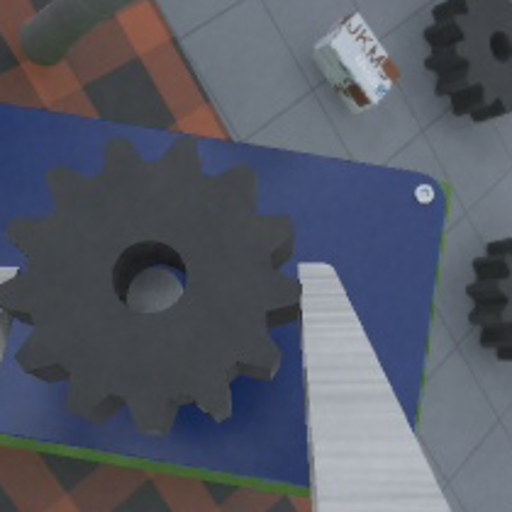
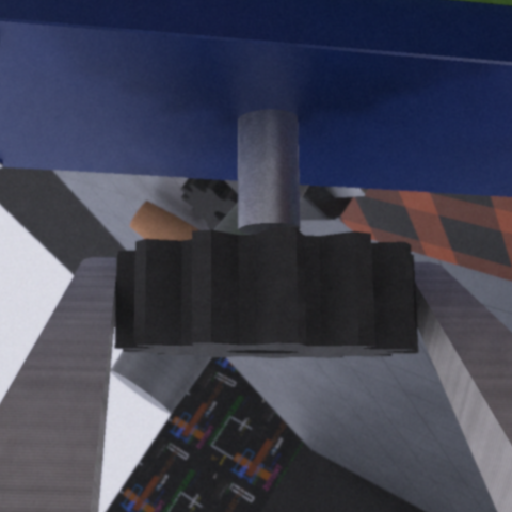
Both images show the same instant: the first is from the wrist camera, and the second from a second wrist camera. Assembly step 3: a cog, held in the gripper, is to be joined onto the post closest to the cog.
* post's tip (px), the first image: (154, 295)
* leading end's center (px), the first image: (160, 297)
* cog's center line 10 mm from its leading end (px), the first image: (154, 285)
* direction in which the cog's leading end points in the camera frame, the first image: [-0.01, 0.18, 0.98]
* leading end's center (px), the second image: (261, 257)
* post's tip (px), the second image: (269, 229)
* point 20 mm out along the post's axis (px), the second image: (270, 338)
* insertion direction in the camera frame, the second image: [0.02, -0.98, 0.19]
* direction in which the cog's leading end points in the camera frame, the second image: [0.02, -0.98, 0.18]
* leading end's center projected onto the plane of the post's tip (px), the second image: (260, 227)
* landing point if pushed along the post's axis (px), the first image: (163, 303)
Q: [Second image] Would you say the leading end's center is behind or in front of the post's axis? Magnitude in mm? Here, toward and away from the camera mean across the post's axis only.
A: 1.9 mm in front
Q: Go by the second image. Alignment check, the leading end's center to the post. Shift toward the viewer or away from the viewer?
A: away
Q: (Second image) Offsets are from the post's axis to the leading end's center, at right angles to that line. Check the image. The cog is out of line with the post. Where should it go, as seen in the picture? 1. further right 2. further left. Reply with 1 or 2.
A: 1
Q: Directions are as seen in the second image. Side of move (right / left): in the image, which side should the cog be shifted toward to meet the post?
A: Right
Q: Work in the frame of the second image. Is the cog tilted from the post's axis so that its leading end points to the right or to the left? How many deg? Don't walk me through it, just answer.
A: 0°
